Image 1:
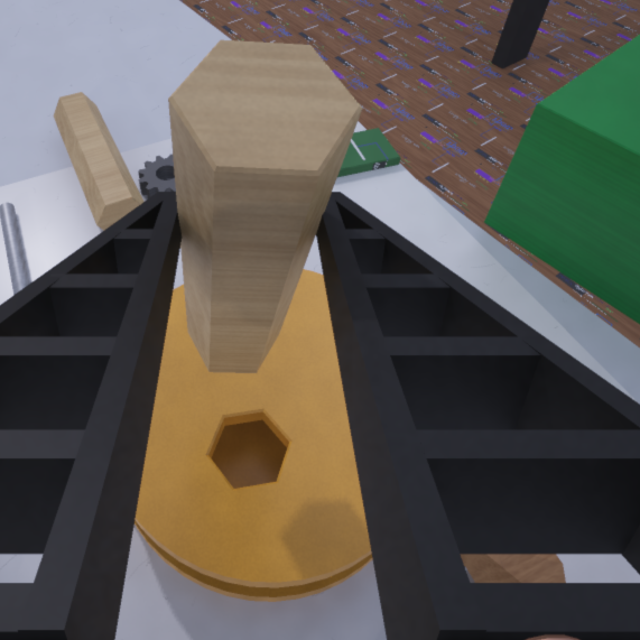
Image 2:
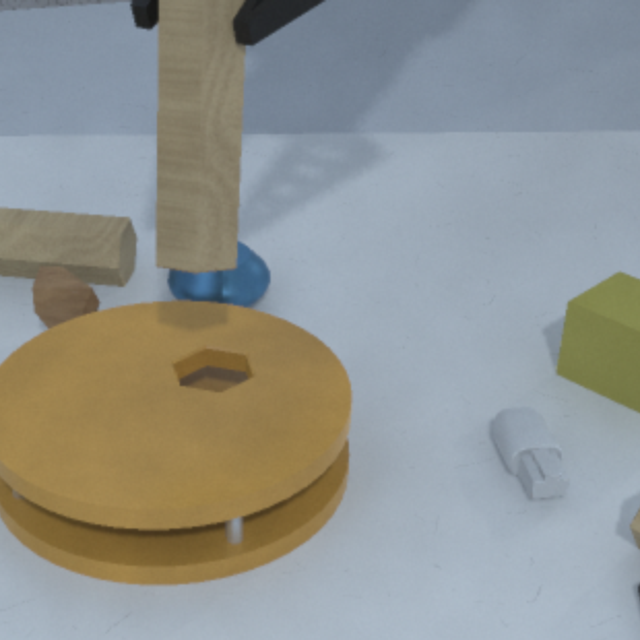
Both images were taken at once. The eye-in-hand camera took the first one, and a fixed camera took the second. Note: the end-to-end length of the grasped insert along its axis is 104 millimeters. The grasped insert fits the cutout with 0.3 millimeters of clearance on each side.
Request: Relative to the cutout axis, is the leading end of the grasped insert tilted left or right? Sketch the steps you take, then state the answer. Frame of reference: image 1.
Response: Leading end at (233, 333)
50 mm back along its center line: (243, 263)
If it were straight, that would be at (229, 219)
The difference has a component of 13.2 px right
At about 4.35 px/mm, that's 13.2 / 4.35 = 3.0 mm
Its top leans asin(3.0 / 50) = 3° that way, so its leading end points left
Answer: Left
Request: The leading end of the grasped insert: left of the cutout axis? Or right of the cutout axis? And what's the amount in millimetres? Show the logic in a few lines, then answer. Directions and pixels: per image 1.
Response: Leading end at (233, 333), cutout at (249, 447)
Gap along the axis ≈ 46.9 mm
Pushed straight in, it lands at (235, 403)
Its miss has a component of 12.6 px left
Scale that way ≈ 2.84 px/mm
Offset = 12.6 / 2.84 = 4.4 mm
Answer: 4.4 mm left
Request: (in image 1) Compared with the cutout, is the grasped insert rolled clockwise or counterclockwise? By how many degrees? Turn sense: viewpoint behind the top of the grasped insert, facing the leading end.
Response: 9° clockwise
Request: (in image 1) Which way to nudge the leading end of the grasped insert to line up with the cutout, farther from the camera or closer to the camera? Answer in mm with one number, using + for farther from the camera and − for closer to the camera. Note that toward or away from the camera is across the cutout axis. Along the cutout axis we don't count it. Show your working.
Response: Image 1: leading end at (233, 333), cutout at (249, 447)
Image 2: leading end at (196, 262), cutout at (213, 368)
Let g be the gap along the axis, d the offset away from image 1's camera, and s the offset to the right in image 1
s ≈ -4.4 mm
In image 1 it looks 31.9 mm out along the axis: 0.37 g + 0.93 d + 0.03 s = 31.9
In image 2 it looks 31.2 mm out along the axis: 0.85 g - 0.46 d + 0.26 s = 31.2
Solving: g = 46.6 mm, d = 15.9 mm
Answer: -15.9
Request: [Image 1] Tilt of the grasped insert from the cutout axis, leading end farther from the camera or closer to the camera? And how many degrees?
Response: 14° farther
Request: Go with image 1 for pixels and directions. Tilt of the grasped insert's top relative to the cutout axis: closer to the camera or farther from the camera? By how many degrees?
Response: 14° closer
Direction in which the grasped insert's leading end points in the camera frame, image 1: [-0.07, 0.48, 0.87]
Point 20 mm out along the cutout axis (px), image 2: (211, 314)
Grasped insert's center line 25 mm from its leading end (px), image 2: (198, 175)
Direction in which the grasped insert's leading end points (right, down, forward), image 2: [-0.02, 0.88, 0.48]
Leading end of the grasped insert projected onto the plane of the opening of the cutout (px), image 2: (201, 395)
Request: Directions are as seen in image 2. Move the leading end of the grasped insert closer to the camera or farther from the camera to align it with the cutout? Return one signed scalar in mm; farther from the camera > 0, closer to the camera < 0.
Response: +16.0
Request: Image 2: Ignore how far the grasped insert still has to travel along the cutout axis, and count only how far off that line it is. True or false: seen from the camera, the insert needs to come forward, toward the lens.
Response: False
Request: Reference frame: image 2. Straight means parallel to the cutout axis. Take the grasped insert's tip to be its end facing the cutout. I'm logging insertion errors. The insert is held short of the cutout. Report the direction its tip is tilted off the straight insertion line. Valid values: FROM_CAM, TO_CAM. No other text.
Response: TO_CAM
